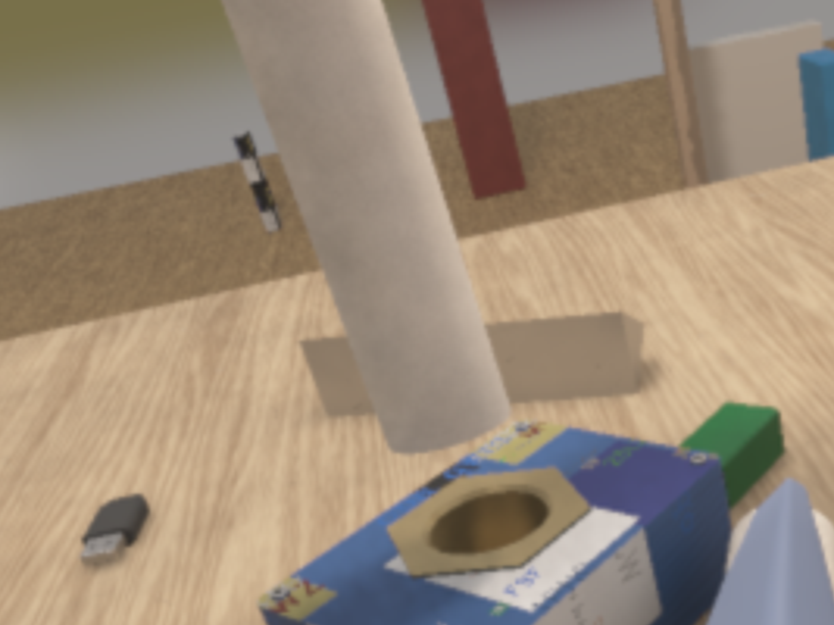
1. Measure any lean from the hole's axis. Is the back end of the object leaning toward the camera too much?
No
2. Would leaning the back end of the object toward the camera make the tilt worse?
No
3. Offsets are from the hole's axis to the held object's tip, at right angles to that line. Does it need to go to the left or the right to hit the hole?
right
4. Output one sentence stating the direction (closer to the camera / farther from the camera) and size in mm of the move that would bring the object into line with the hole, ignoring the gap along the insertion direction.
Move it 6 mm farther from the camera.
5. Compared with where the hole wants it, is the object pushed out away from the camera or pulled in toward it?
Pulled in
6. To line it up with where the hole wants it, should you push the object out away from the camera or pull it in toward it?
Push out
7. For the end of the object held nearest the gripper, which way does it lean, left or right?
left
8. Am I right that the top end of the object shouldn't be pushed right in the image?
No
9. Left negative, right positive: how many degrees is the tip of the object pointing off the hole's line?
1.7°
